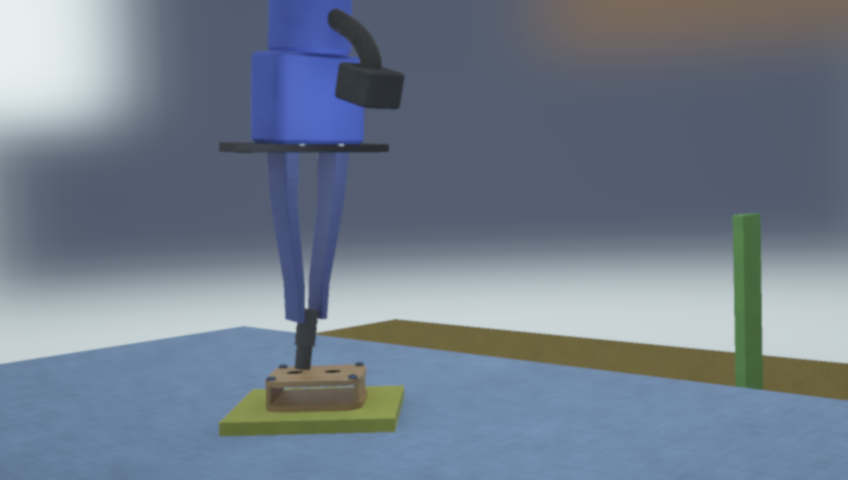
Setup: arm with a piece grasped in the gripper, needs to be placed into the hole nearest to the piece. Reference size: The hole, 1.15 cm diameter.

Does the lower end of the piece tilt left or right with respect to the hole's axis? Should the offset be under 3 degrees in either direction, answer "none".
Left
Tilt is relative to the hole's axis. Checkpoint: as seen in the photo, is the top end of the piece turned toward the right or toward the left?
right
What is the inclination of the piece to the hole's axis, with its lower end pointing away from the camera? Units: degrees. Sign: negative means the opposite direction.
-6
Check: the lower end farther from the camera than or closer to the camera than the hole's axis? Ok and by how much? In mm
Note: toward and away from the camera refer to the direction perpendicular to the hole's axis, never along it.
Hard to tell from this view: somewhere between 7.0 mm closer and 9.0 mm farther. I'd look again from closer, or from another side.
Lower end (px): [302, 369]
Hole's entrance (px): [294, 372]
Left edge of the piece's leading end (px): [294, 368]
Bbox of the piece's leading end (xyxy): [294, 368, 310, 370]
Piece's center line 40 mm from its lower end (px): [308, 312]
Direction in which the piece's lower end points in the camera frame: [-0.09, 0.99, -0.06]
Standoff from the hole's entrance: 1.1 mm
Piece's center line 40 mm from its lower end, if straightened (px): [299, 312]
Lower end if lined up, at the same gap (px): [294, 370]
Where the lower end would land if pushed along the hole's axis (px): [302, 370]
